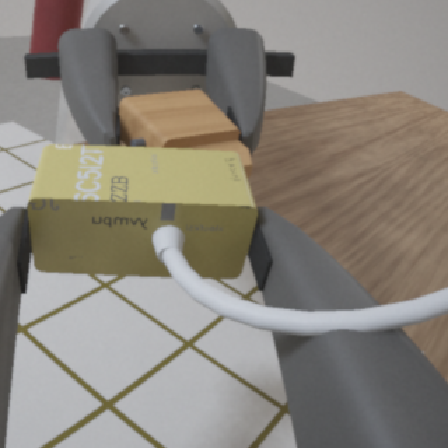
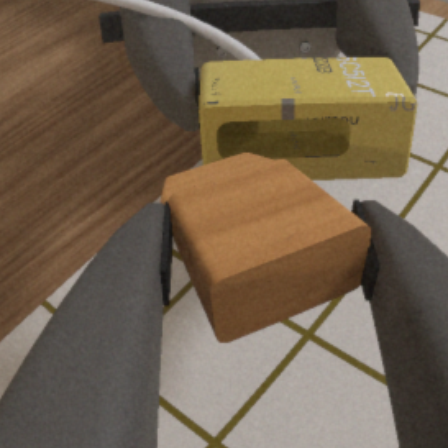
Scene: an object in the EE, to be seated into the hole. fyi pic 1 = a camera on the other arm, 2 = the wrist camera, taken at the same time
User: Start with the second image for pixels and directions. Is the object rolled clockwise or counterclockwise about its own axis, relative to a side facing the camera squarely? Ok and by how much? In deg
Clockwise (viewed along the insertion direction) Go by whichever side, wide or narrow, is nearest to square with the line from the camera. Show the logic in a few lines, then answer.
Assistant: Across its leading end, its midline runs from (165, 187) to (249, 160)
Square to the camera, that would run from (172, 201) to (244, 145)
So it's rolled about 25° clockwise
Answer: 25 deg clockwise

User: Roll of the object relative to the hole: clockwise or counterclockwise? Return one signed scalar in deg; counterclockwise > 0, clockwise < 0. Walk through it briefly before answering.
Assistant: Across its leading end, its midline runs from (165, 187) to (249, 160)
Matched to the hole, that would run from (165, 185) to (249, 161)
So it's rolled about 2° counterclockwise
Answer: +2

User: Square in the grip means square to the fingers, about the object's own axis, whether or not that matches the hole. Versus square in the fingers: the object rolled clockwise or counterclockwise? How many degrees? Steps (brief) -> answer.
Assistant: Across its leading end, its midline runs from (165, 187) to (249, 160)
Square in the fingers, that would run from (165, 183) to (249, 163)
So it's rolled about 5° counterclockwise
Answer: 5 deg counterclockwise

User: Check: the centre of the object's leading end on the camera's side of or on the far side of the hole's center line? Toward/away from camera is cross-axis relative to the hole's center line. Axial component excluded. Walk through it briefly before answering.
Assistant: The second image: leading end at (208, 173), hole at (284, 139)
The first image: leading end at (222, 176), hole at (163, 179)
Let g be the gap along the axis, d the offset away from the second image's camera, and s the offset to the right in the second image
s ≈ -18.9 mm
In the second image it looks 4.6 mm out along the axis: 0.53 g + 0.84 d + 0.11 s = 4.6
In the first image it looks -0.7 mm out along the axis: 0.57 g - 0.8 d + 0.16 s = -0.7
Solving: g = 8.1 mm, d = 2.9 mm
Answer: far side

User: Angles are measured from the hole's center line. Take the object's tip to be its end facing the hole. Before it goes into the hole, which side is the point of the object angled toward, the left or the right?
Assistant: It's angled toward the left.
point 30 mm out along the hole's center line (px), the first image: (158, 127)
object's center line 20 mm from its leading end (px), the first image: (190, 144)
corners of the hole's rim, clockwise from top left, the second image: (215, 122), (351, 117), (348, 156), (218, 160)
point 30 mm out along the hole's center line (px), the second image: (297, 215)
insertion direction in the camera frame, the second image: [0.01, -0.62, 0.79]
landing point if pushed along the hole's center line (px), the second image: (209, 154)
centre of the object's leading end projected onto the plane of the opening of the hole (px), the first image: (226, 192)

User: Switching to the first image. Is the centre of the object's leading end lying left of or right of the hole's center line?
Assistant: right

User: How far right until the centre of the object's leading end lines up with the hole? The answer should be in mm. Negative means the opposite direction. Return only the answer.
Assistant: -17.1
